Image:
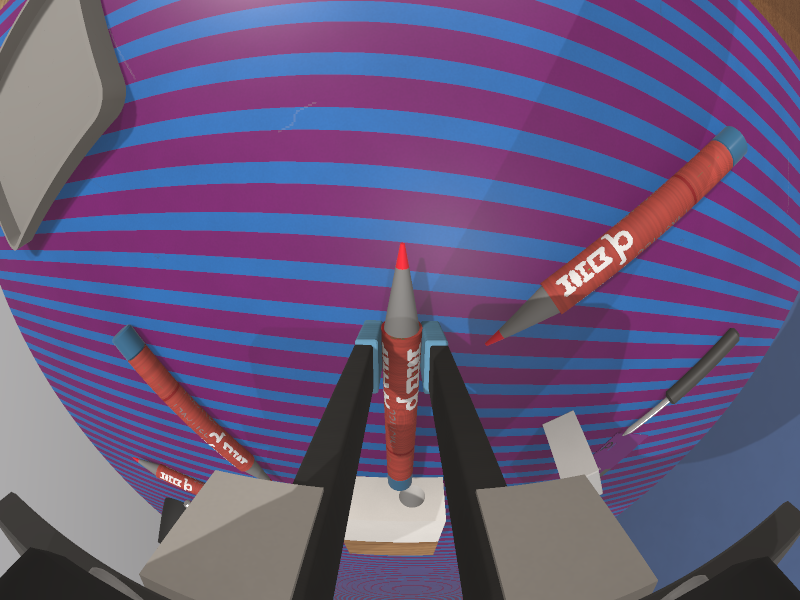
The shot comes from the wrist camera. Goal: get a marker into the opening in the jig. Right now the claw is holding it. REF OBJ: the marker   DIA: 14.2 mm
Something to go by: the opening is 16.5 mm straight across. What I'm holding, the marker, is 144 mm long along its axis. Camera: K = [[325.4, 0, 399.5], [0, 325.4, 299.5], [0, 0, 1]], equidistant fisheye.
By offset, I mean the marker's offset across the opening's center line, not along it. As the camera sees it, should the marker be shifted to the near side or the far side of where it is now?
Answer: the near side
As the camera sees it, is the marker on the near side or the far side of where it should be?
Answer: the far side
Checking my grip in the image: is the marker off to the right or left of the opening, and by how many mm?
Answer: Left, 8 mm
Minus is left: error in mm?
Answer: -8 mm
